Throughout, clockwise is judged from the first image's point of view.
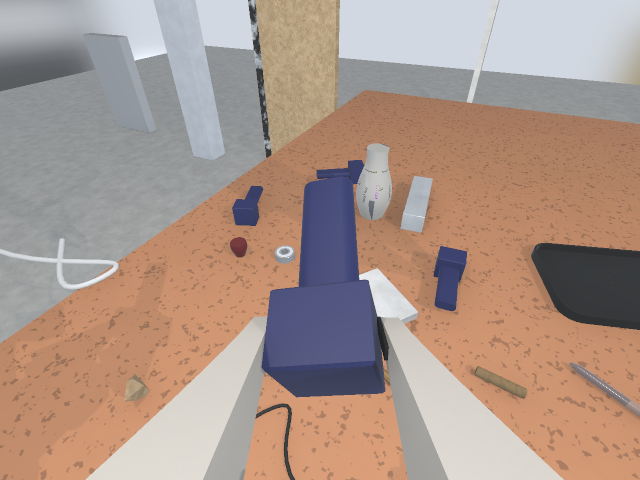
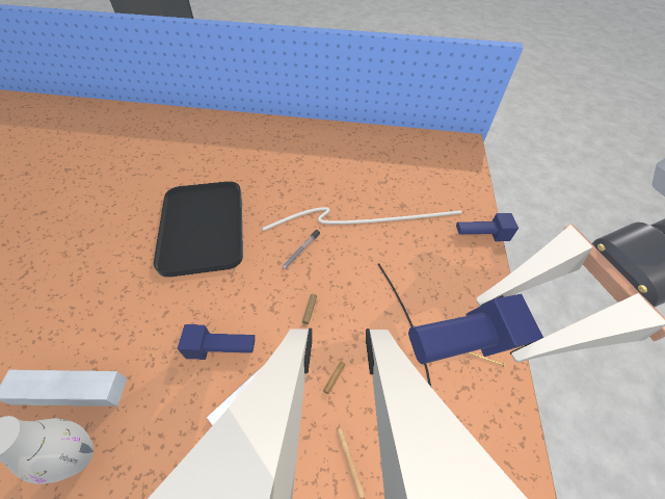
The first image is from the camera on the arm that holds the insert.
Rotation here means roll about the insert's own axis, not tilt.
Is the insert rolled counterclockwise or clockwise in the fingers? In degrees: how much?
counterclockwise, 13°
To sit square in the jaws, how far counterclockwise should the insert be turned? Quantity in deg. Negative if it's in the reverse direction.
-13
